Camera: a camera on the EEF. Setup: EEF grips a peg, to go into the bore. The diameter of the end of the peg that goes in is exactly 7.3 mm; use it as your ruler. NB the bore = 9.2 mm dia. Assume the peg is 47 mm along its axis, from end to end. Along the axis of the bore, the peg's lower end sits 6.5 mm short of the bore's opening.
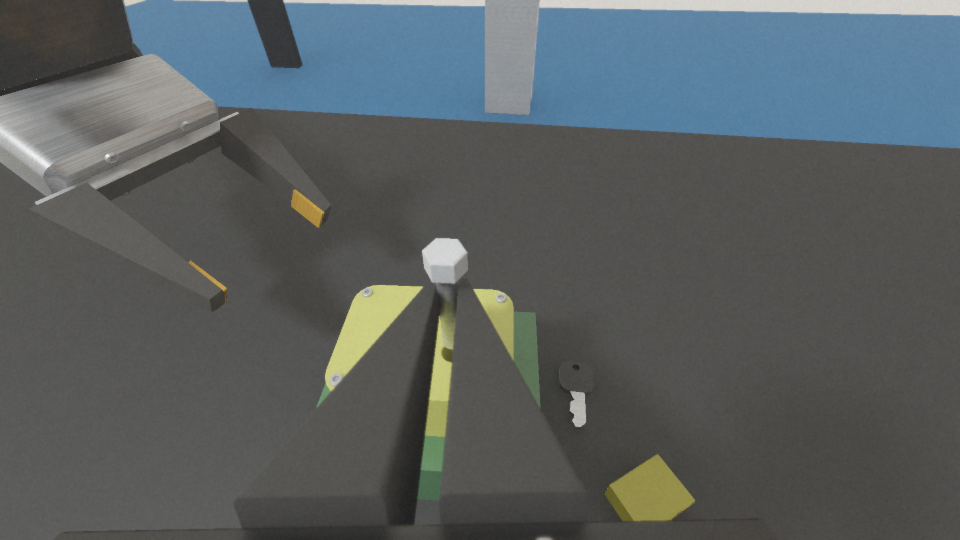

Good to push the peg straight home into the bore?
Yes. It's lined up and straight, so slide it straight in.
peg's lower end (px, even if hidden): [452, 342]
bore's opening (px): [453, 351]
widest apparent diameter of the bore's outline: 23 px
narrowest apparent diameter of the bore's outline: 20 px
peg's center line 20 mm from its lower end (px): [449, 308]
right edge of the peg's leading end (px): [460, 341]
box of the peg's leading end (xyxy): [444, 335, 460, 348]
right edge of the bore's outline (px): [464, 350]
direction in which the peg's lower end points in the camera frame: [0.01, 0.73, 0.69]
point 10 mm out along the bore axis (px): [451, 336]
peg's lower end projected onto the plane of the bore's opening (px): [453, 351]
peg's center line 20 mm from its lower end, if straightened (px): [449, 308]
